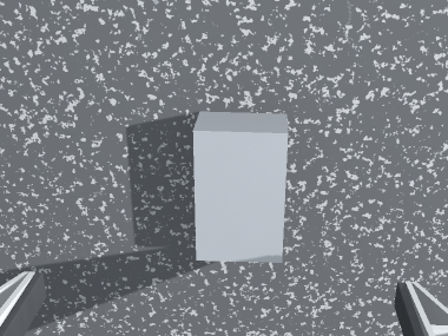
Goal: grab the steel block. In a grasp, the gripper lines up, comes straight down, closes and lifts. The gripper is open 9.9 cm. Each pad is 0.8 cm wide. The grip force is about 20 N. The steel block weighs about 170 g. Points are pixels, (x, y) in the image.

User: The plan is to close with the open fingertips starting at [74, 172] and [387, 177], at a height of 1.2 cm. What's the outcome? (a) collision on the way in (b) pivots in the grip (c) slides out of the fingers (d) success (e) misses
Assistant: d
